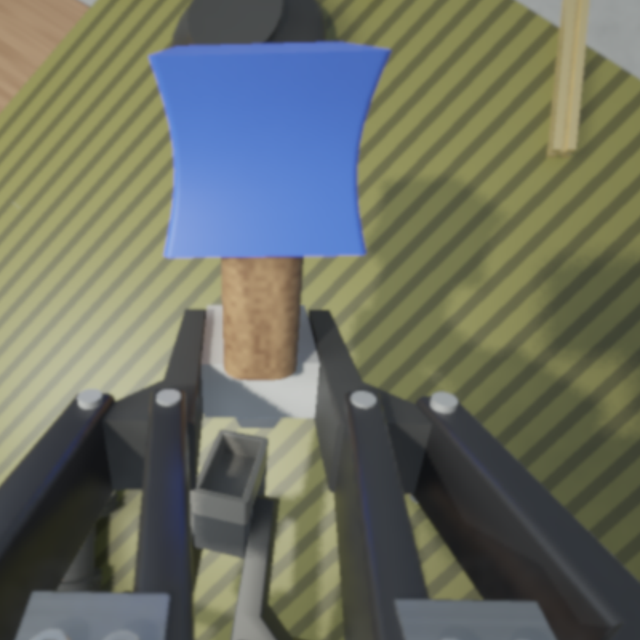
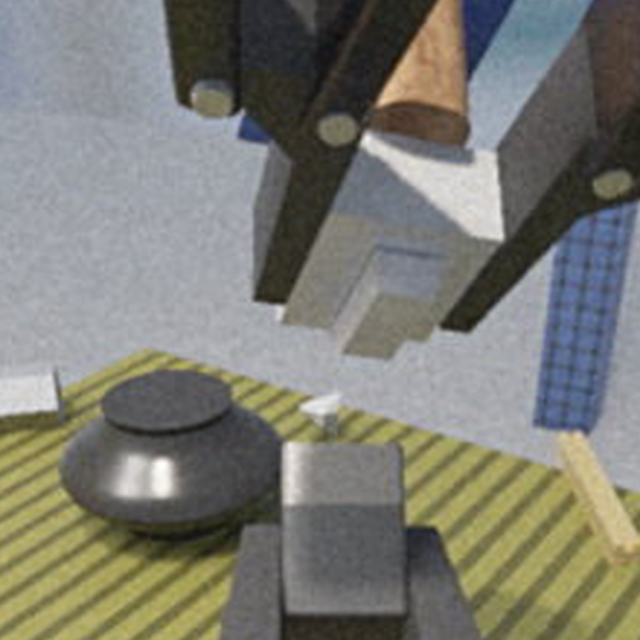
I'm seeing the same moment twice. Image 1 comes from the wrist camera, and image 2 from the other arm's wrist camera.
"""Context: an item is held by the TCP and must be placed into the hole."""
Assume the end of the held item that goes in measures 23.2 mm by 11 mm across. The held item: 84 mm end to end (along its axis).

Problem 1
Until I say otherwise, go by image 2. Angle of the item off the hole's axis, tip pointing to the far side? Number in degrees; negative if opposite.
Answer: -0.1
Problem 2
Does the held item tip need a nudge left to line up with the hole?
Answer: yes
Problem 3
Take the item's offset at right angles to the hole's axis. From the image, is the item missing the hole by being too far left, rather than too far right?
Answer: No
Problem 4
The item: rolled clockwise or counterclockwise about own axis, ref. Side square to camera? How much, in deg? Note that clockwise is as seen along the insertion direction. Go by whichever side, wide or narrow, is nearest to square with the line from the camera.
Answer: counterclockwise, 21.6°
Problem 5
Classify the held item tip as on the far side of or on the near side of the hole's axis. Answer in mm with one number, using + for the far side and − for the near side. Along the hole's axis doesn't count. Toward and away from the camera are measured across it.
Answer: -2
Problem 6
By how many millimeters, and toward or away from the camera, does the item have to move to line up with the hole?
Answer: 2 mm away from the camera.
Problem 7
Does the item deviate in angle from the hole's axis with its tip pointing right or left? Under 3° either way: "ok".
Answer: ok
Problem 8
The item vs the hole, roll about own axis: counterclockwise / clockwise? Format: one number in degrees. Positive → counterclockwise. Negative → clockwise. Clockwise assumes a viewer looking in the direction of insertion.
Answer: 15.3
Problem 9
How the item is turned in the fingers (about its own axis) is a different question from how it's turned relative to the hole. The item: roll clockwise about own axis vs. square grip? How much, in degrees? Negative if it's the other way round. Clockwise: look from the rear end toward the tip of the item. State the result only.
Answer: 0.0
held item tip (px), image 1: (256, 406)
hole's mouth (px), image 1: (232, 463)
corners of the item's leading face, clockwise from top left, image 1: (240, 386), (270, 386), (274, 427), (240, 427)
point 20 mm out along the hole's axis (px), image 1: (232, 410)
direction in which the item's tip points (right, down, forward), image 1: [0.02, 0.86, 0.52]
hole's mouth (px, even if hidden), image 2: (339, 483)
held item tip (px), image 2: (385, 328)
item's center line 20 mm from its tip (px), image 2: (379, 218)
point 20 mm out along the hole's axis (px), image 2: (337, 364)
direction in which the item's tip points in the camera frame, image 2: [0.02, 0.96, -0.29]
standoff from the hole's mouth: 25 mm
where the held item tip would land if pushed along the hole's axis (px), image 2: (389, 477)
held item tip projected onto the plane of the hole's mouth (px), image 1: (253, 473)
